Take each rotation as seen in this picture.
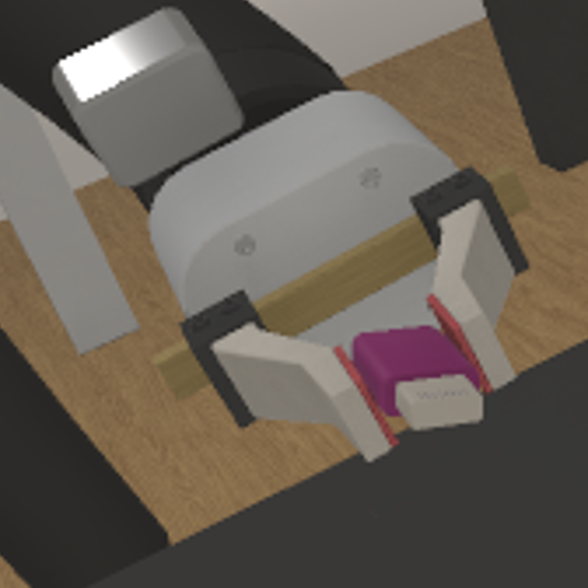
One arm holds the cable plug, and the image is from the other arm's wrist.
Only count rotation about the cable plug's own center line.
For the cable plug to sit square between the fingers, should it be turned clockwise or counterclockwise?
Counterclockwise
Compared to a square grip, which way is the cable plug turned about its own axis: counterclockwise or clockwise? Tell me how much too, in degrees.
25° clockwise
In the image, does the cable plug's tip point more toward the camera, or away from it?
Toward
